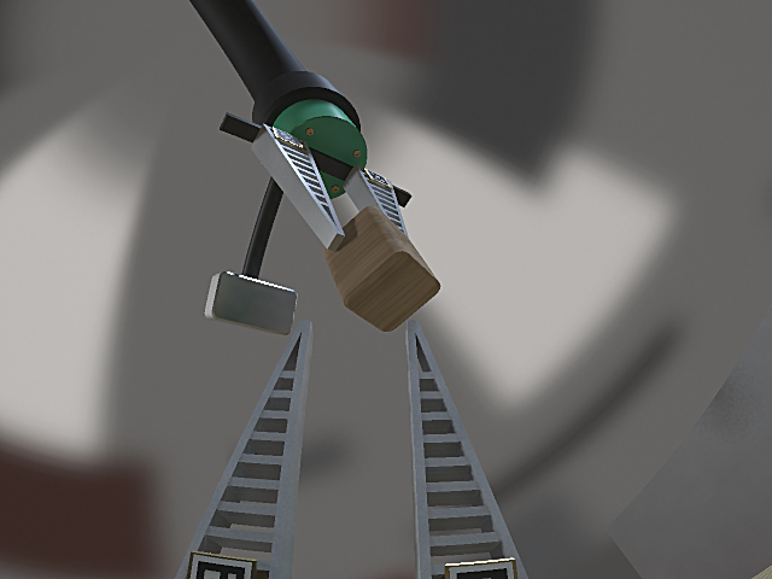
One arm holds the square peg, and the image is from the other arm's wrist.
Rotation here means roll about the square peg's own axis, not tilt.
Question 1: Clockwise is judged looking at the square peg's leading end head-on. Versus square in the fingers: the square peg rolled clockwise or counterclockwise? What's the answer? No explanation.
Clockwise
